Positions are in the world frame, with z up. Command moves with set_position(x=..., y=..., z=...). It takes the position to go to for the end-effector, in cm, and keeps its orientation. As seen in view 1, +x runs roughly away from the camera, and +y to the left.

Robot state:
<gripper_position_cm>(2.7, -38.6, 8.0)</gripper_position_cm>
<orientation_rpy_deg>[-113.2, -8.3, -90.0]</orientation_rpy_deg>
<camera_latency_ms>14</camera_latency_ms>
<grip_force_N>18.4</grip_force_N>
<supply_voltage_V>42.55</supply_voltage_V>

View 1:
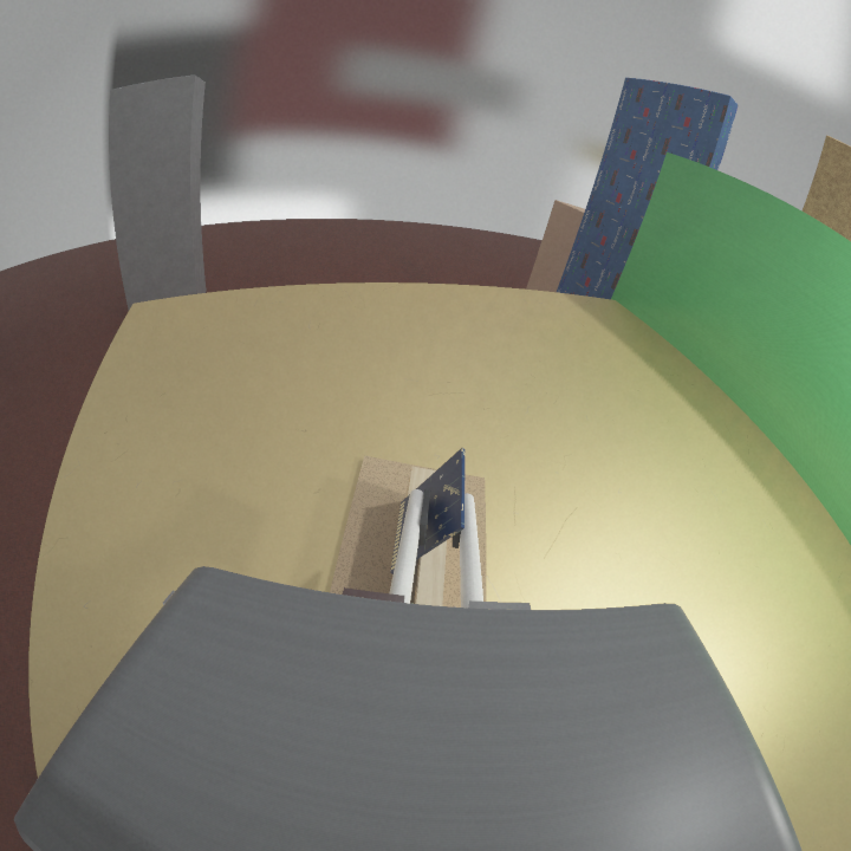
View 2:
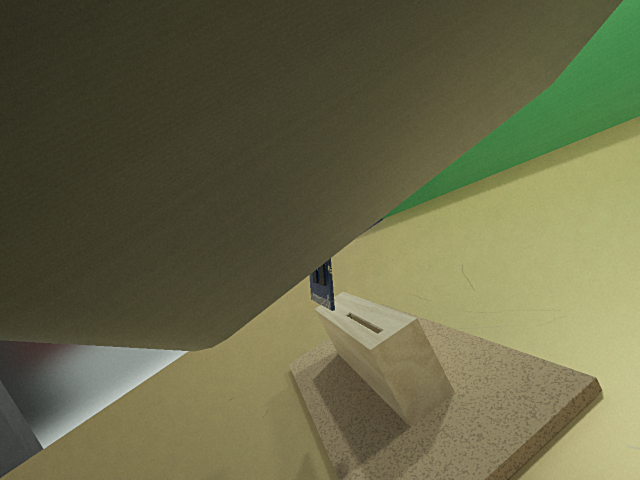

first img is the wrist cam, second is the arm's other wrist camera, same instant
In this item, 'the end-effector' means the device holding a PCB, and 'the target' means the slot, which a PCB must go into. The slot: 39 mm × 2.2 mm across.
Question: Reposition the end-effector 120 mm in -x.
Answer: set_position(x=-9.3, y=-38.6, z=8.0)
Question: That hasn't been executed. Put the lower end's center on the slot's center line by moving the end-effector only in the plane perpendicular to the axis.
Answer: set_position(x=2.2, y=-39.8, z=8.0)
